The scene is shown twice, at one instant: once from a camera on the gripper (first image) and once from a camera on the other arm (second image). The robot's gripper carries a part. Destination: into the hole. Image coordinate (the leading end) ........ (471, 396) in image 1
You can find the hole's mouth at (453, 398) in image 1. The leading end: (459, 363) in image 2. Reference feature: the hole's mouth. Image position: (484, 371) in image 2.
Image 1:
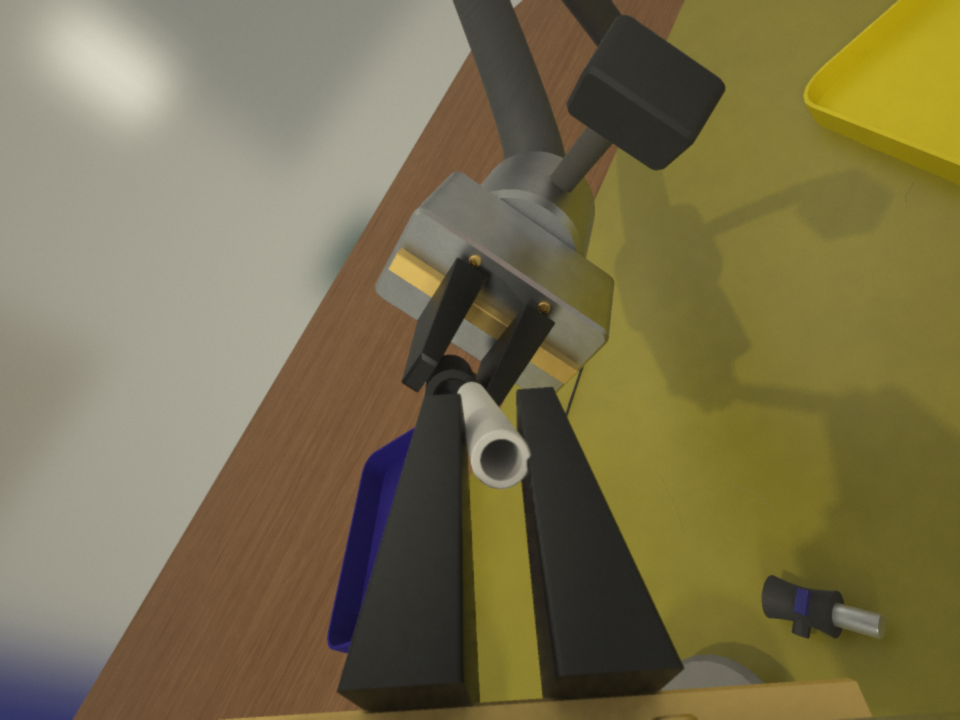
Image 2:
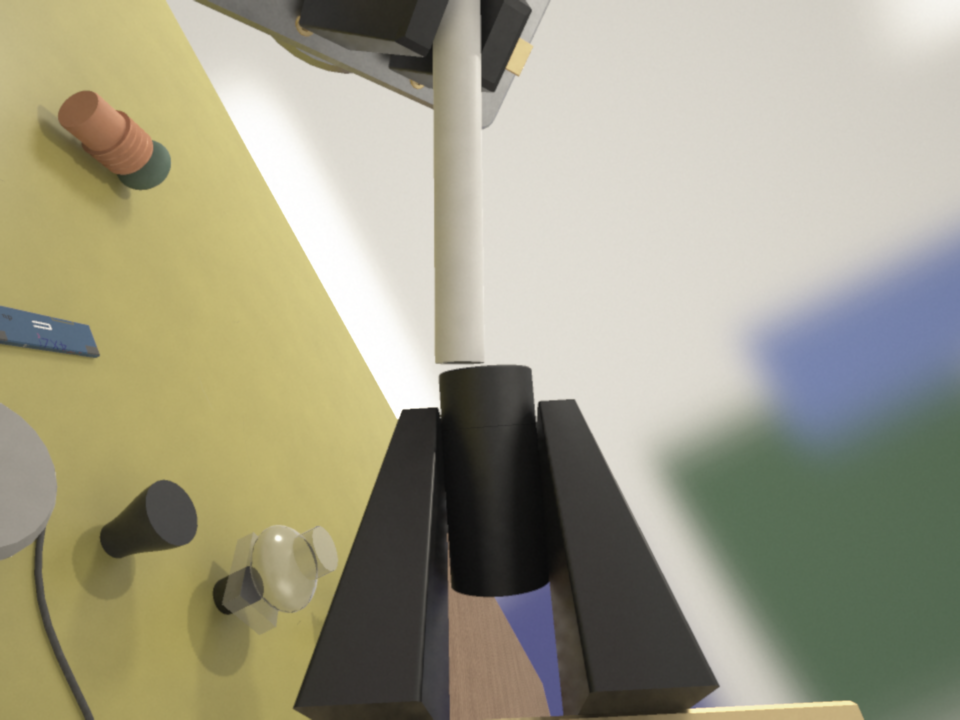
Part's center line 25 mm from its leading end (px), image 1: (476, 407)
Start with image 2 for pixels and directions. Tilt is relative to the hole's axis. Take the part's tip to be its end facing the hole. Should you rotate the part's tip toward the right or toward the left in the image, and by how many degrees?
Toward the right, 3°
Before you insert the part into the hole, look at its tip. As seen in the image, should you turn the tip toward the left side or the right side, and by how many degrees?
The right side, 3 degrees
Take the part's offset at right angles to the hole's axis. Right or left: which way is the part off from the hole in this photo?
It's off to the left.
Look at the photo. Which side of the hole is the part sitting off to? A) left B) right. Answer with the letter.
A
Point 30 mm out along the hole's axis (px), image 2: (474, 229)
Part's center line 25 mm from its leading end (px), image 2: (458, 236)
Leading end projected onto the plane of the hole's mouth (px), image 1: (471, 395)
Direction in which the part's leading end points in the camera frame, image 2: [0.01, 1.00, -0.08]
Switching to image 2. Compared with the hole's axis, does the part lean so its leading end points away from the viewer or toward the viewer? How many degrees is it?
Away, 4°
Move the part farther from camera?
Yes
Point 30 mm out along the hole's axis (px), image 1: (456, 420)
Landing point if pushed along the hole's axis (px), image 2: (460, 370)
